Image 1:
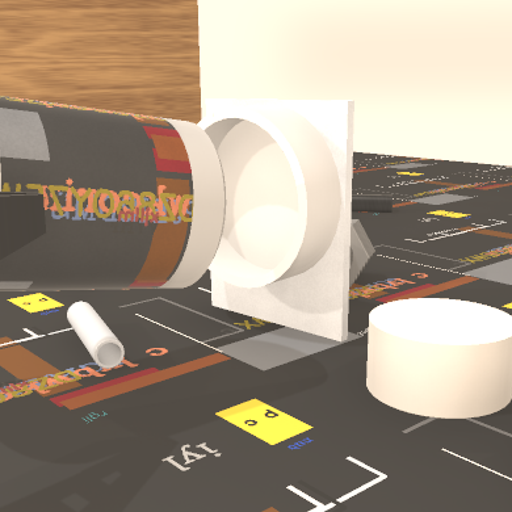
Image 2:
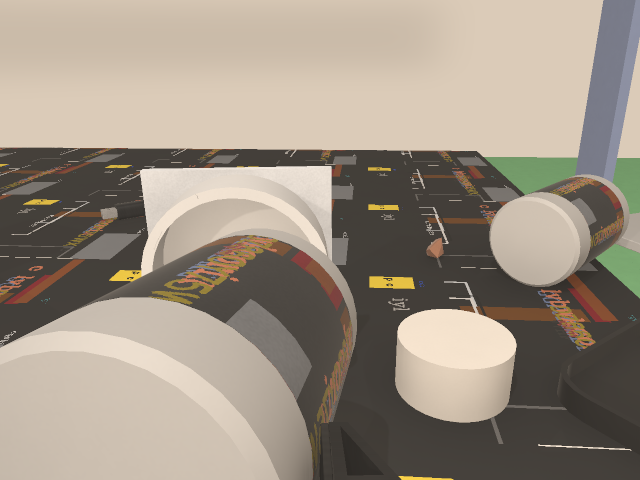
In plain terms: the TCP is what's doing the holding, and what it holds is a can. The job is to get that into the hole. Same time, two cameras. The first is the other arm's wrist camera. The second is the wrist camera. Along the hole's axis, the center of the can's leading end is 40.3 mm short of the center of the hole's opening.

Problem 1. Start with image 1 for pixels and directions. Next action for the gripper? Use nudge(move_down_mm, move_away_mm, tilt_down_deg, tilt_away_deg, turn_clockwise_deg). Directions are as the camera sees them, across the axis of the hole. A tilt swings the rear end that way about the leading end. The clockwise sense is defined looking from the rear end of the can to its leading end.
nudge(1.3, 14.4, 12, -10, 0)
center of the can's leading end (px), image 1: (183, 206)
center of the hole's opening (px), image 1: (236, 199)
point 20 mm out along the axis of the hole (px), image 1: (199, 206)
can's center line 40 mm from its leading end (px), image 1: (72, 199)
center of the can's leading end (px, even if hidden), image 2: (266, 317)
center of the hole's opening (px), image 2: (236, 278)
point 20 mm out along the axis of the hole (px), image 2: (230, 302)
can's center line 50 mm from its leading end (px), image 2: (200, 396)
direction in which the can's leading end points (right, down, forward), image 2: [0.16, -0.18, 0.97]
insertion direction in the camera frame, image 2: [-0.05, -0.34, 0.94]
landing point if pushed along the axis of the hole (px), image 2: (272, 266)
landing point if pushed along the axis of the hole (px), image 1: (262, 191)
